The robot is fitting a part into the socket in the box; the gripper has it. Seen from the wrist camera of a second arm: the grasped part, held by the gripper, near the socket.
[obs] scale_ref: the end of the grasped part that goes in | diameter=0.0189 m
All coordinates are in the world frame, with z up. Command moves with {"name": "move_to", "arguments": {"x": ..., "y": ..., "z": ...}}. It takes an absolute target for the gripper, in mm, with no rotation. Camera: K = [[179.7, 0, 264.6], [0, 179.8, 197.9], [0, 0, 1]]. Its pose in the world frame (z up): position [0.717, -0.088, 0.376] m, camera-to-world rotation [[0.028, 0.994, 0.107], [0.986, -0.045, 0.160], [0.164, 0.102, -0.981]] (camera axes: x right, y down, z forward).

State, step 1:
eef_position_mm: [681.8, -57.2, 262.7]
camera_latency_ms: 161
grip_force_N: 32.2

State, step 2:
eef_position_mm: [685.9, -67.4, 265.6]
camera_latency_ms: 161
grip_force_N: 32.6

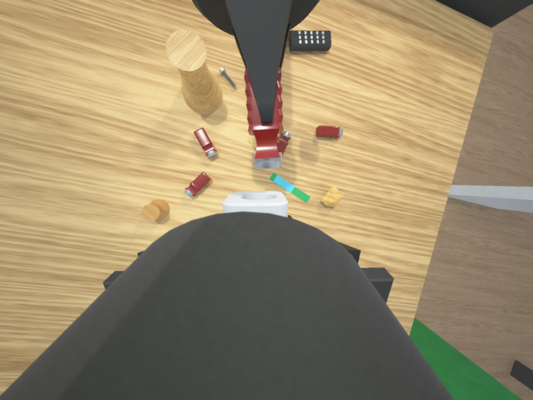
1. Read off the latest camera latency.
161 ms

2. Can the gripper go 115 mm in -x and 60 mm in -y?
{"name": "move_to", "arguments": {"x": 570.9, "y": -127.4, "z": 265.6}}
